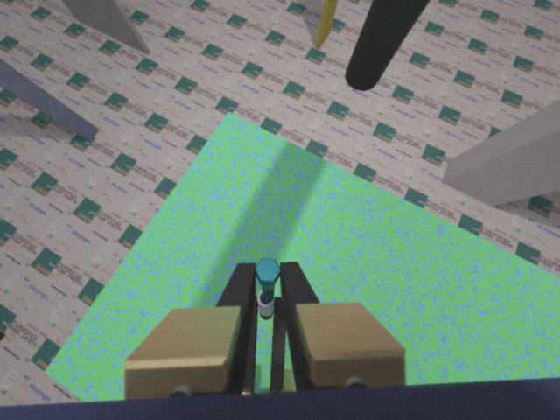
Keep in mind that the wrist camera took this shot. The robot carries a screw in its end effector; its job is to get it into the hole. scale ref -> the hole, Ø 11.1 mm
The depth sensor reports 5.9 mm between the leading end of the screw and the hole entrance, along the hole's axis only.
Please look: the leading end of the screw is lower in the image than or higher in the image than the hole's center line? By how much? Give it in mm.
lower, 0.5 mm
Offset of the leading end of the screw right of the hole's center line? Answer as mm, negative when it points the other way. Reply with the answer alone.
2.2
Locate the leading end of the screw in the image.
[268, 296]
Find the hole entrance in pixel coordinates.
[265, 297]
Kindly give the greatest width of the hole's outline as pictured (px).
13 px
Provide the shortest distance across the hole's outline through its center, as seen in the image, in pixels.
12 px
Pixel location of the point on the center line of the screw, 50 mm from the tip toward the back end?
[268, 277]
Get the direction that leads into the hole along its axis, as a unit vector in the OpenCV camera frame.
[-0.03, 0.62, 0.79]
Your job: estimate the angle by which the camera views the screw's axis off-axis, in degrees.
13.9 deg
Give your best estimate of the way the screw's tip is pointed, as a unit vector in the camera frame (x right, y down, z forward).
[-0.03, 0.62, 0.79]
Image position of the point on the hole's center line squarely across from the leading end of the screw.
[265, 296]
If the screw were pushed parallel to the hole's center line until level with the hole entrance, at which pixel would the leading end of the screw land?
[268, 298]
